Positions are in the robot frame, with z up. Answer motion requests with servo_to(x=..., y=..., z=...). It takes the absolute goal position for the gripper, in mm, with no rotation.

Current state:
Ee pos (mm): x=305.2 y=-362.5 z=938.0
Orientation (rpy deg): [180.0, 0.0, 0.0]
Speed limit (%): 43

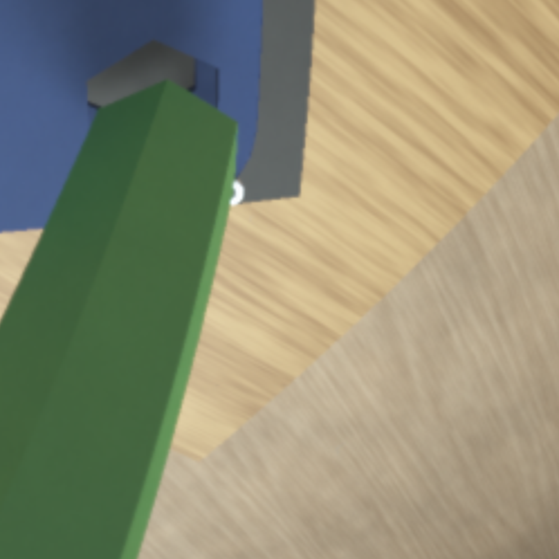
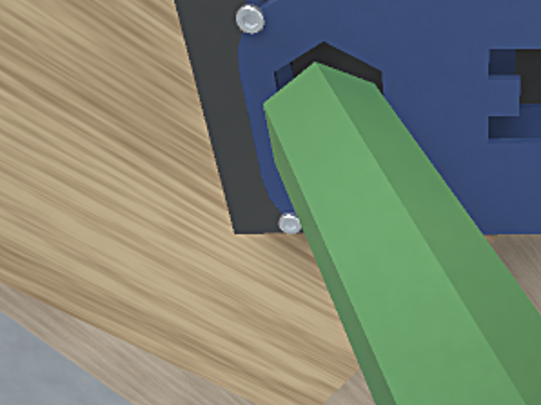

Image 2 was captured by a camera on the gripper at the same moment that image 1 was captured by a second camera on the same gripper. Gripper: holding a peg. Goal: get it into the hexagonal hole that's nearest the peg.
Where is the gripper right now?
x=305.2 y=-362.5 z=938.0

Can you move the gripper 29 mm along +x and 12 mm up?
servo_to(x=334.2, y=-362.5, z=950.0)

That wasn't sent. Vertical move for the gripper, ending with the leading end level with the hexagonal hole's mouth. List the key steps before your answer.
Now at x=305.2 y=-362.5 z=938.0
Move by x=0.0 y=0.0 z=-13.0
x: 305.2 + 0.0 = 305.2
y: -362.5 + 0.0 = -362.5
z: 938.0 - 13.0 = 925.0
Answer: servo_to(x=305.2, y=-362.5, z=925.0)
